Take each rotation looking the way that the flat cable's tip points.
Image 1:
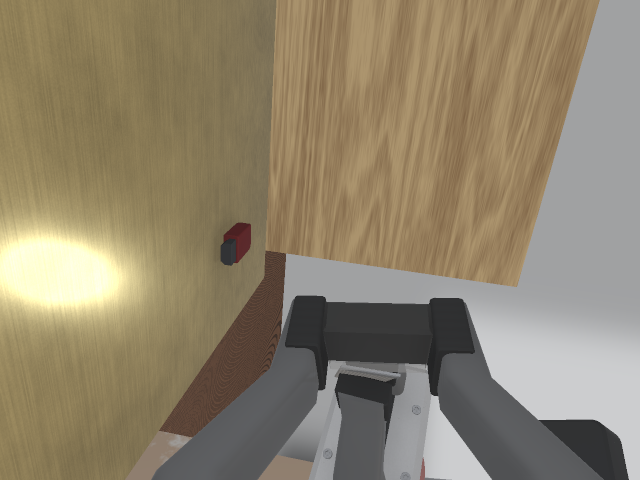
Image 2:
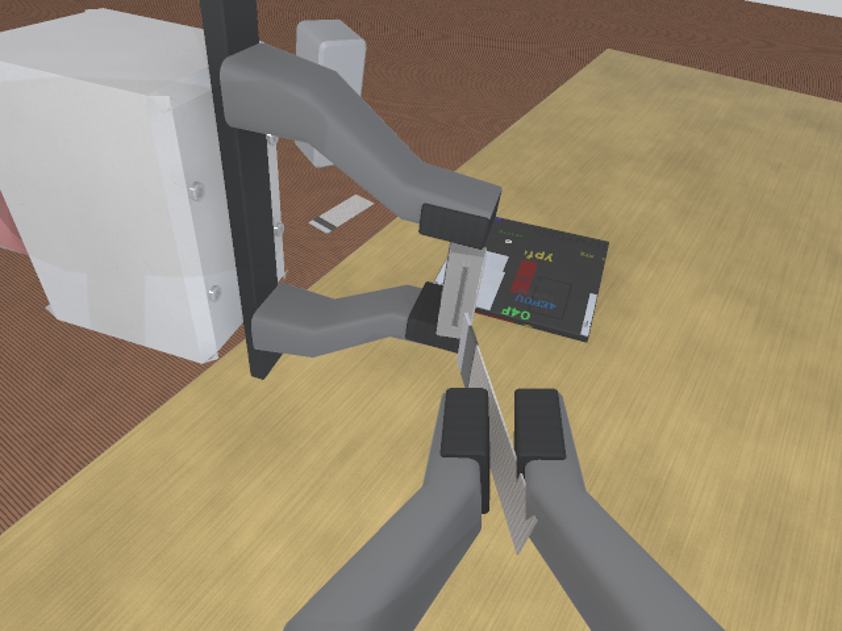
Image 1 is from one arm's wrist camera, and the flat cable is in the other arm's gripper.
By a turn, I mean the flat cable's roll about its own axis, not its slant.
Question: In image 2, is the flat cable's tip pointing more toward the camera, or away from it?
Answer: away
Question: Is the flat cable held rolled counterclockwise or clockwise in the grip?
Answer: clockwise
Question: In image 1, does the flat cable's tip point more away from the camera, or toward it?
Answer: toward
